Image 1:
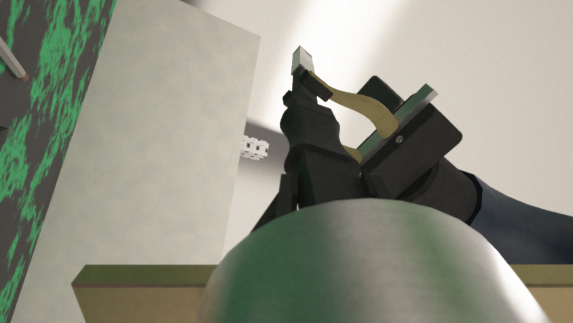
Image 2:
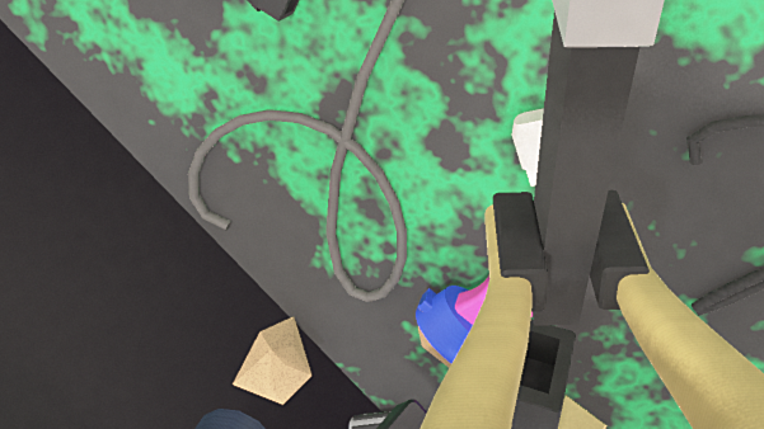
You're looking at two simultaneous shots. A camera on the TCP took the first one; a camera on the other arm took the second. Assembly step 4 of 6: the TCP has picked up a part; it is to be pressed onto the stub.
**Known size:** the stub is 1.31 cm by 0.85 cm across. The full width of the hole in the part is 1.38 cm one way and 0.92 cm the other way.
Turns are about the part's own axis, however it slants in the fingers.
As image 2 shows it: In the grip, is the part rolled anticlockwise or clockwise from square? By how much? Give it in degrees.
Anticlockwise, 21 degrees
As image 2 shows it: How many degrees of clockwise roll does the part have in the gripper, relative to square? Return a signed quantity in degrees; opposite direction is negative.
-21
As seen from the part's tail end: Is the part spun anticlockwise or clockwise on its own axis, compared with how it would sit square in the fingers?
Clockwise
